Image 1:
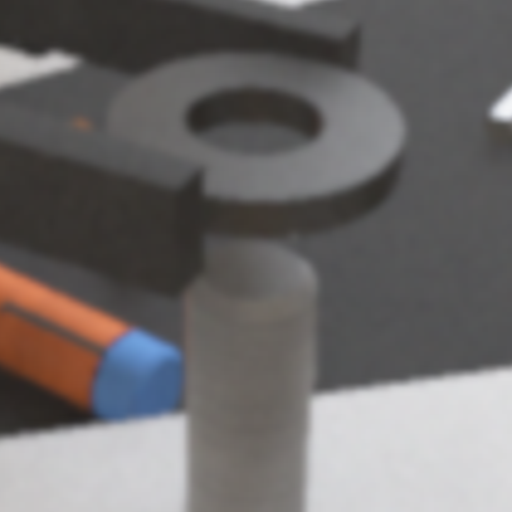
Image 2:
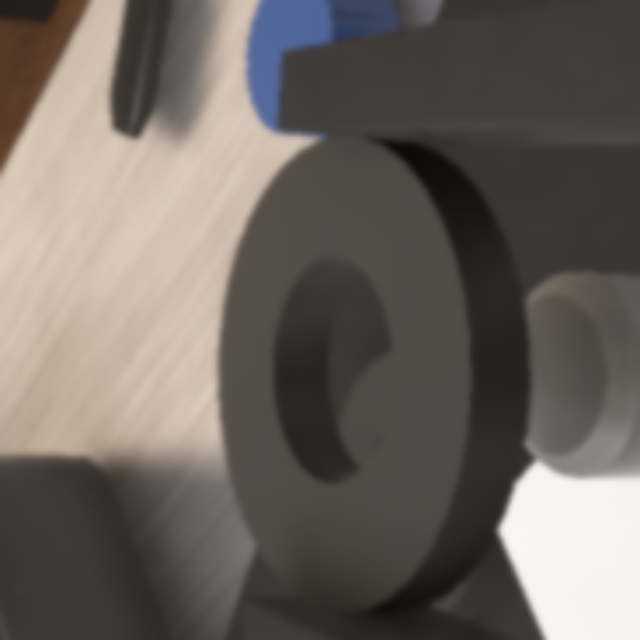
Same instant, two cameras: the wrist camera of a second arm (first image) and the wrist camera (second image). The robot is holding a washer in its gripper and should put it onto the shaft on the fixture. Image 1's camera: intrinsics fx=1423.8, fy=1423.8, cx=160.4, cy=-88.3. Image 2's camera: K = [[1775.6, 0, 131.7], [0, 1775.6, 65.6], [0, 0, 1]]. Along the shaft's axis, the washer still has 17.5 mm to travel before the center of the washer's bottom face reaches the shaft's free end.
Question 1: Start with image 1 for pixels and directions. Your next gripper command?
It's lined up and straight, so slide it straight on.
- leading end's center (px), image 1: (253, 157)
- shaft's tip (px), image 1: (251, 270)
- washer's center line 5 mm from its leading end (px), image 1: (254, 124)
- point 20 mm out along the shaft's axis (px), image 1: (254, 141)
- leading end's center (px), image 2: (387, 370)
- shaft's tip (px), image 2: (553, 374)
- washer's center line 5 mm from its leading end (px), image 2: (337, 368)
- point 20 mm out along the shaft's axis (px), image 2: (361, 369)
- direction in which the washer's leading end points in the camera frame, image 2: [0.90, 0.10, 0.43]
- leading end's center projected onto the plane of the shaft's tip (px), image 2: (554, 374)
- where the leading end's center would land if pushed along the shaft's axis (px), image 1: (250, 269)
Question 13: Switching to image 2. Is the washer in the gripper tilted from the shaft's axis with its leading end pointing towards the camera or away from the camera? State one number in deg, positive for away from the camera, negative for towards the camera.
0.0
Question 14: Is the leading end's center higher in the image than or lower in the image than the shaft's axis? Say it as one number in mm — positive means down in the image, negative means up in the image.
0.0
